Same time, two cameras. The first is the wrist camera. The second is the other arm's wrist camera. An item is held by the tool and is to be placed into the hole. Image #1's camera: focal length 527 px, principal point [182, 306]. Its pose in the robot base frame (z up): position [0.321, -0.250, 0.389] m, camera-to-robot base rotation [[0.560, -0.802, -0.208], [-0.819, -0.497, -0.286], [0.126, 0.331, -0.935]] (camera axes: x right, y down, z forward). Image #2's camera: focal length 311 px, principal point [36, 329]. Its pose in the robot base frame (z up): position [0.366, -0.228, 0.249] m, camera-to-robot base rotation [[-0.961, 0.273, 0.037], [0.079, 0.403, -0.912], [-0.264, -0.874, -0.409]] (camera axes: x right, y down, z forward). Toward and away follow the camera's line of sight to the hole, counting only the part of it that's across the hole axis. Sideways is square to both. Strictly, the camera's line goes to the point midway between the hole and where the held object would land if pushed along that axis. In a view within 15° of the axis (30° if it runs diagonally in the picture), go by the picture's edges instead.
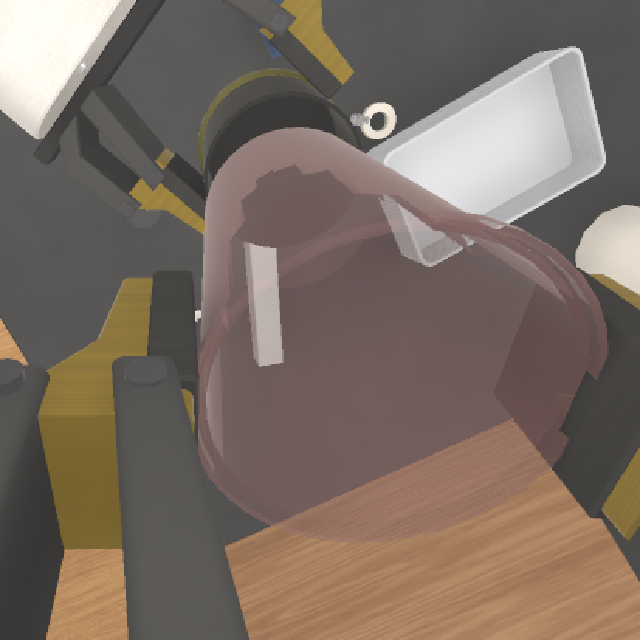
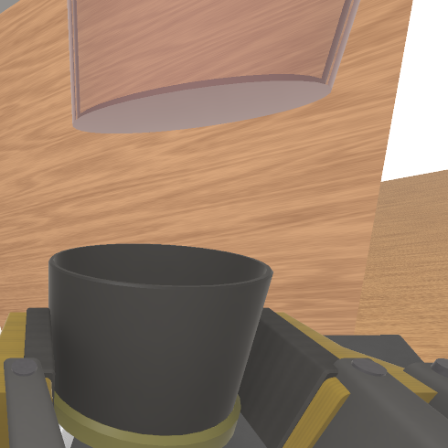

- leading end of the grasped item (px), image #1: [289, 214]
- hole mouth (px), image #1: [283, 176]
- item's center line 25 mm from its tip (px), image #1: [308, 251]
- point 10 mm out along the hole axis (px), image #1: [288, 186]
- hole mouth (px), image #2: [150, 258]
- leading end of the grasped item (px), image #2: [183, 115]
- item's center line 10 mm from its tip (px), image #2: [191, 52]
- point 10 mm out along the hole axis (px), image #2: [155, 215]
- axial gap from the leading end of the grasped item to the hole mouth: 2.92 cm
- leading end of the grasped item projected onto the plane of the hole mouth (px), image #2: [162, 259]
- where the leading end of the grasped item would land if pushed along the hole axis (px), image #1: [274, 180]

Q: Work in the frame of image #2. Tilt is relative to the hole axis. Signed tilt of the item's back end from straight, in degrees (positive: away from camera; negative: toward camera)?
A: -2°

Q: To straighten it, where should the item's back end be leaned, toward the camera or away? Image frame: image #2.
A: It should be leaned away from the camera.

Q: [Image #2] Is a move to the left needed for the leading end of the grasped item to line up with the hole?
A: yes

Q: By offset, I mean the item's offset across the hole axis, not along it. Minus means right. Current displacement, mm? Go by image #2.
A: -2.9 mm

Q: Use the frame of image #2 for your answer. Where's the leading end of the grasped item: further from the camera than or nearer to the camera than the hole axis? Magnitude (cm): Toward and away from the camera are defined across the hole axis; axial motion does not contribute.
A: 0.00 cm

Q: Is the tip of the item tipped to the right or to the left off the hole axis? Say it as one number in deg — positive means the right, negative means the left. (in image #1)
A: -2

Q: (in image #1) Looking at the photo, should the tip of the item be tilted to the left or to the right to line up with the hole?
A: To the right.
